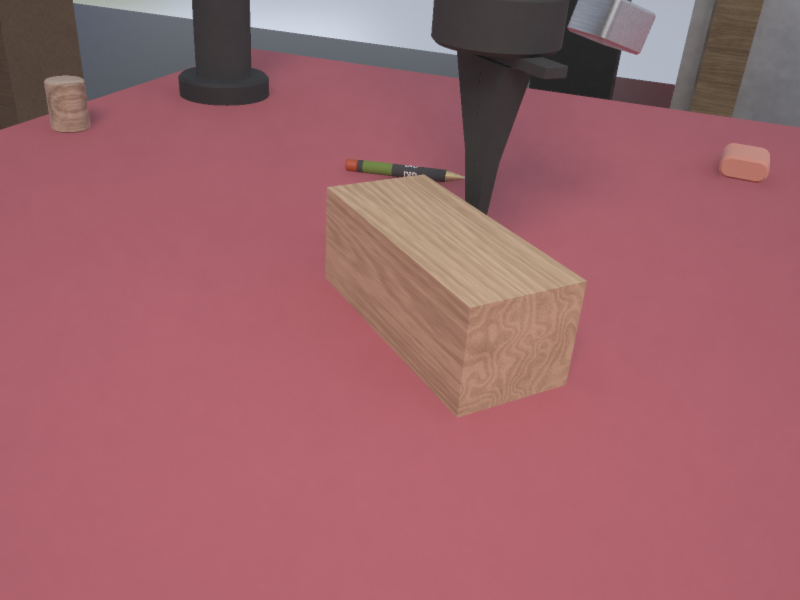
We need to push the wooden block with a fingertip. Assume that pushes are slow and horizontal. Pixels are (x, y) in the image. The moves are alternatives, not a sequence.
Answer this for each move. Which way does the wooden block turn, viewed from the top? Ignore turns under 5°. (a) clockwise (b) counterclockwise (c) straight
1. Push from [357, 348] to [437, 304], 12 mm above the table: c
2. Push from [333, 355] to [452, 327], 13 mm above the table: b
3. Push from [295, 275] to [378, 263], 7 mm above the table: a
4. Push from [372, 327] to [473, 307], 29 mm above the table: b
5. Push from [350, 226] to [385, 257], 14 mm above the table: c
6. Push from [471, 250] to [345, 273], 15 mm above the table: b
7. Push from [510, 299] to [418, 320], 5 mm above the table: c
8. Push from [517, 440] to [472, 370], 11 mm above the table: c
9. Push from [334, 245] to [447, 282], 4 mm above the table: a
